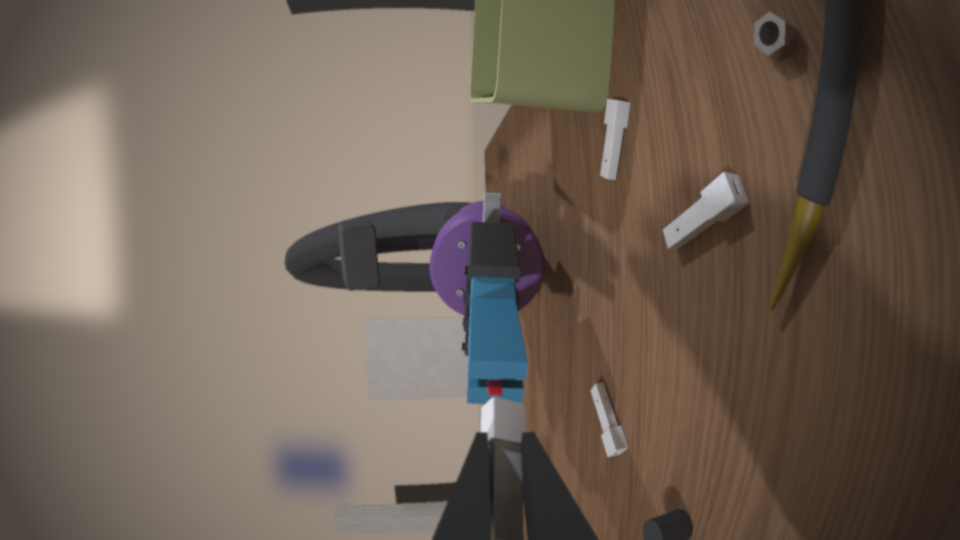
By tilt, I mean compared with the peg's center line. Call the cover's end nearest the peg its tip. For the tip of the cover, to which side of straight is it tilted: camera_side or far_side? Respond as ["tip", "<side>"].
["tip", "camera_side"]

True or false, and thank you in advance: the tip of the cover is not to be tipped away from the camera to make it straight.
False

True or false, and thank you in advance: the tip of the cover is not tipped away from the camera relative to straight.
True

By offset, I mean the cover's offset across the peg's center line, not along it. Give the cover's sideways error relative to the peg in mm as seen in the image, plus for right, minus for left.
+2.3 mm

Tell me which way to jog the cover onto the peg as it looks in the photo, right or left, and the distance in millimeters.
Left, 2.3 millimeters

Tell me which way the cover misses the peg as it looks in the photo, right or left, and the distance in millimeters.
Right, 2.3 millimeters

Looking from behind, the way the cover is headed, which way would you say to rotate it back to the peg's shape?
Counterclockwise.

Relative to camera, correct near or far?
Far

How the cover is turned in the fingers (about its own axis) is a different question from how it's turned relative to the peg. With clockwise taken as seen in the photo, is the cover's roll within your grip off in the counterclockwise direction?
No

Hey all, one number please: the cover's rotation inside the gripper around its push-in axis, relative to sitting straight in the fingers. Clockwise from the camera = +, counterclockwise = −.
25°

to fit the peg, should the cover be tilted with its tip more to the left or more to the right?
left

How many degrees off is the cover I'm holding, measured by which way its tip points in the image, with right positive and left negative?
4°
